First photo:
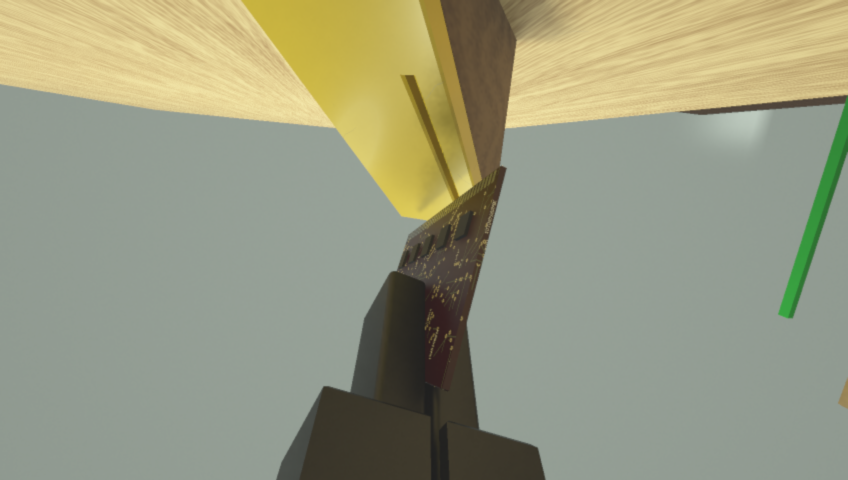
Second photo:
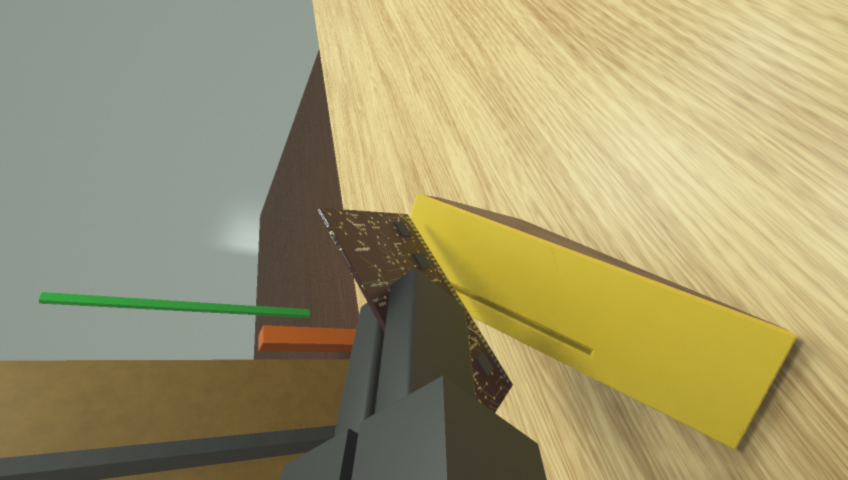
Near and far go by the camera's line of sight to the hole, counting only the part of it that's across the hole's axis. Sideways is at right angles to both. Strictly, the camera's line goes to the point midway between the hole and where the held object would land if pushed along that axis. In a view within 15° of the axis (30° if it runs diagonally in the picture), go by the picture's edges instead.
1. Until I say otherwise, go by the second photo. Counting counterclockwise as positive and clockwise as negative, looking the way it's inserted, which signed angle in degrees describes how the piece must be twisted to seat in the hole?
35.0°
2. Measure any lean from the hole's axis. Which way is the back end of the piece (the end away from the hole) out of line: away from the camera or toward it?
Toward it
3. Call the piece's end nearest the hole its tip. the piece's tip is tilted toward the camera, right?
no
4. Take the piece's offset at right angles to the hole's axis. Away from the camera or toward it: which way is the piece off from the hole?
away
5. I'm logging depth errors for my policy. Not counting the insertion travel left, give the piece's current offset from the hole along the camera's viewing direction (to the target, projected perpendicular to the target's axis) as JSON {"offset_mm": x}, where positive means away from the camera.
{"offset_mm": 8}
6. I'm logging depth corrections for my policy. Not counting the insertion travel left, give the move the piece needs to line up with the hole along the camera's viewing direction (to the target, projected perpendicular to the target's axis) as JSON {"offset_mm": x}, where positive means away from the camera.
{"offset_mm": -8}
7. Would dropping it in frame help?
Yes
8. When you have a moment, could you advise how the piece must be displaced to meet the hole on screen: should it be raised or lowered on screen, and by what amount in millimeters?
Lowered, 10 mm
